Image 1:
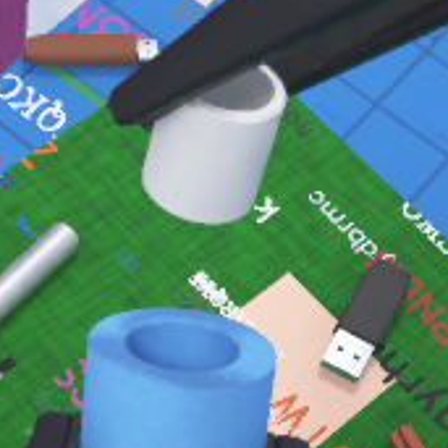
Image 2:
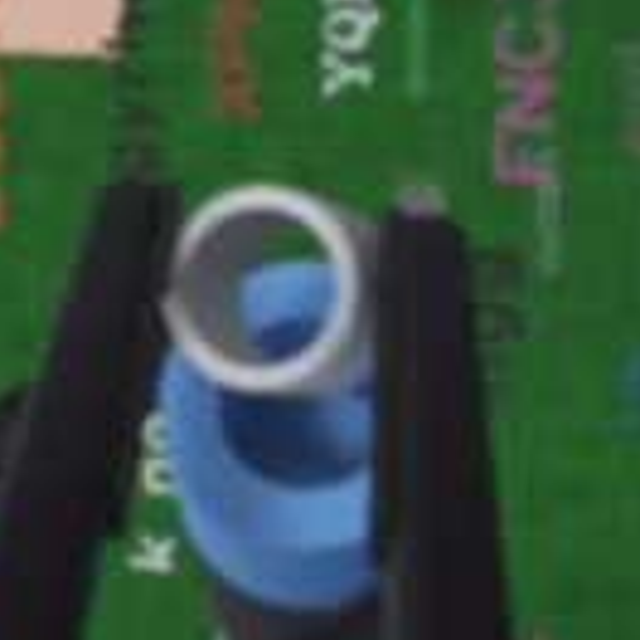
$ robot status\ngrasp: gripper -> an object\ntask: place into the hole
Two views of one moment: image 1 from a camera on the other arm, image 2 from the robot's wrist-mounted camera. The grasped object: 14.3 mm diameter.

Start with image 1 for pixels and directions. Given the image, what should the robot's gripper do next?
Swing the object's back end 7.9 degrees left and 19.5 degrees to the far side, pivoting on its leading end. Shift the object 1.7 mm to the near side. Then slide it straight in.
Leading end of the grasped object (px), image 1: (198, 185)
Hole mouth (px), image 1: (182, 346)
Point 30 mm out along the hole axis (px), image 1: (206, 121)
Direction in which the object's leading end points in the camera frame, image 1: [-0.21, 0.71, 0.67]
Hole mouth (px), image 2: (306, 401)
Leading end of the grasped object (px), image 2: (313, 298)
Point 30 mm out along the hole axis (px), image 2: (290, 270)
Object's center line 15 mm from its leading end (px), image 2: (262, 287)
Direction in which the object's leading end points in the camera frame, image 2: [0.24, 0.17, 0.96]
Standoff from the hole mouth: 21.3 mm
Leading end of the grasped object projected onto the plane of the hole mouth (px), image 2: (323, 389)
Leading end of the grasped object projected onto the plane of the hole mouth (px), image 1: (182, 340)
